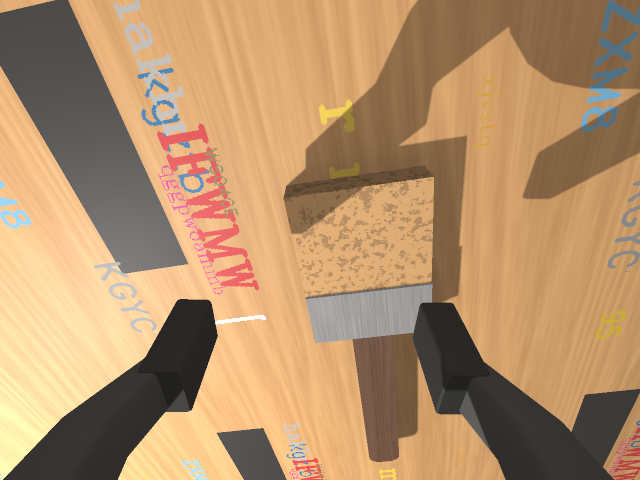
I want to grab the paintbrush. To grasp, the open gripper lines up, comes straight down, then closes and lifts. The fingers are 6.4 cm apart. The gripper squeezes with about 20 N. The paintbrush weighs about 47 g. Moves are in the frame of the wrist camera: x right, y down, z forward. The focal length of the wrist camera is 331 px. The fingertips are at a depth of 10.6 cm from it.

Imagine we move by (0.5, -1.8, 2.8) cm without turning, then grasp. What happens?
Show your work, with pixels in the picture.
Open fingertips: (250, 257) and (409, 260)
Their height above the table: 0.7 cm
Way in: a finger hits the paintbrush at (423, 285).
Answer: A finger hits the paintbrush on the way in.

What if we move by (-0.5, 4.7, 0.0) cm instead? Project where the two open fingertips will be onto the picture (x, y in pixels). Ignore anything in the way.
(200, 465) and (400, 466)

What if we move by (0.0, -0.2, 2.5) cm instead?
(234, 299) and (396, 301)

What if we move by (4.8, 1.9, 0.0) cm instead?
(366, 378) and (565, 380)

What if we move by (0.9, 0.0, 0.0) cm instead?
(244, 318) and (444, 321)

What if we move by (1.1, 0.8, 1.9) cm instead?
(261, 327) and (430, 329)

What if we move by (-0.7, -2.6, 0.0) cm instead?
(191, 236) and (392, 239)
